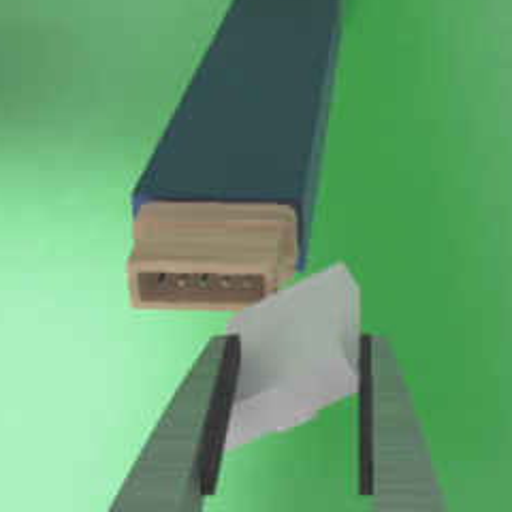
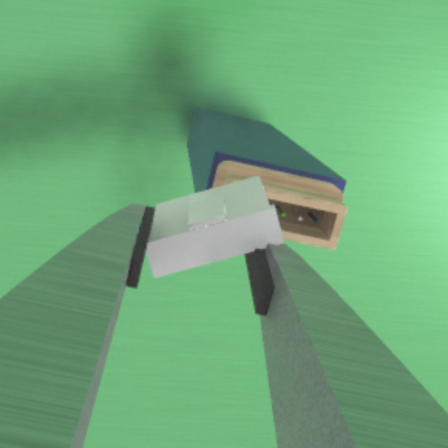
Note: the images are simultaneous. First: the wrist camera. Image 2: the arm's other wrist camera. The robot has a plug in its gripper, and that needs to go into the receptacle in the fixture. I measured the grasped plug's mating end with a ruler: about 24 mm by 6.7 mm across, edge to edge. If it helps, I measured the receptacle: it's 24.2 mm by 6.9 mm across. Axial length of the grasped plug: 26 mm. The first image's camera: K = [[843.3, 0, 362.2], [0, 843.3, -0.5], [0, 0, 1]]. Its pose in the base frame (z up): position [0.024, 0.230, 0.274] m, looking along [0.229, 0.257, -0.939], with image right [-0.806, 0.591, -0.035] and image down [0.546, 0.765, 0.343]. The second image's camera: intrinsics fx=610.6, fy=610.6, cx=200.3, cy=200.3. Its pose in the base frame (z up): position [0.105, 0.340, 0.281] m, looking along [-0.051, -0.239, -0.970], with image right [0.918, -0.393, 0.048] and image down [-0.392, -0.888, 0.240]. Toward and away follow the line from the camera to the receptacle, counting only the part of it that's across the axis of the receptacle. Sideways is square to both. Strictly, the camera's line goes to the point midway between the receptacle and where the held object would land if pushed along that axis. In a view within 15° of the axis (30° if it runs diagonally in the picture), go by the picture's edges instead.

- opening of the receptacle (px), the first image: [201, 288]
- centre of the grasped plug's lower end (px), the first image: [294, 301]
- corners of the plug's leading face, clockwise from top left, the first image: [229, 315], [341, 260], [359, 287], [248, 341]
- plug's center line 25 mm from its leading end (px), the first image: [282, 401]
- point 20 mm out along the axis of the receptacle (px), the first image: [175, 367]
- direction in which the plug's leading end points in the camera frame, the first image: [0.00, -0.28, 0.96]
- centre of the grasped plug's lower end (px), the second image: [211, 203]
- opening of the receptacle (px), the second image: [284, 216]
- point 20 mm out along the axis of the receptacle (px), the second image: [302, 242]
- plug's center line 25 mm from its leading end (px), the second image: [213, 242]
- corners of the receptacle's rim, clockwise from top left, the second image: [238, 191], [337, 213], [329, 240], [231, 220]
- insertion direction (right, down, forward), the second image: [-0.05, -0.24, 0.97]
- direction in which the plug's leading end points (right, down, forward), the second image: [0.00, -0.29, 0.96]
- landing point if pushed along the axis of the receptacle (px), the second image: [210, 200]
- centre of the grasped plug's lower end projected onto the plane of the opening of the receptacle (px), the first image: [296, 291]
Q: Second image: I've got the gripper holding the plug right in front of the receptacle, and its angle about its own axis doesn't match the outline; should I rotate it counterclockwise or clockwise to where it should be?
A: Rotate it 29° clockwise.
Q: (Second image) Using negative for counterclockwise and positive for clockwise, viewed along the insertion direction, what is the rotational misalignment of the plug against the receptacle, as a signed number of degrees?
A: -29°
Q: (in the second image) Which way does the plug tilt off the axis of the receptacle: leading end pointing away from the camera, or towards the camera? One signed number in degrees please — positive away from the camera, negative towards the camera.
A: -1
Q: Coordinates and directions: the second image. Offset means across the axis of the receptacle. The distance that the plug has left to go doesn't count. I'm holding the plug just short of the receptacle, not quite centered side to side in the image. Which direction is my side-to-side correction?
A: Rightward.
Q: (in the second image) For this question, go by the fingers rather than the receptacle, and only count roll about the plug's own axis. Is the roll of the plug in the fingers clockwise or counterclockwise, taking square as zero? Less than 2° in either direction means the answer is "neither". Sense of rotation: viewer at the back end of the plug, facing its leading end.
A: counterclockwise
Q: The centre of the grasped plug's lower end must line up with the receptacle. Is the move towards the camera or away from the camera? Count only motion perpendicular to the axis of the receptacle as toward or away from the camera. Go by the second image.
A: away
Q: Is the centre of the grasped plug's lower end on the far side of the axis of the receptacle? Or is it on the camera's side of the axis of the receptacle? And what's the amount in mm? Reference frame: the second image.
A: camera's side, 11 mm
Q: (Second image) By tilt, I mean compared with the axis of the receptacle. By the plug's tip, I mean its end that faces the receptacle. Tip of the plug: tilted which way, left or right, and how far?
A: 4° to the right
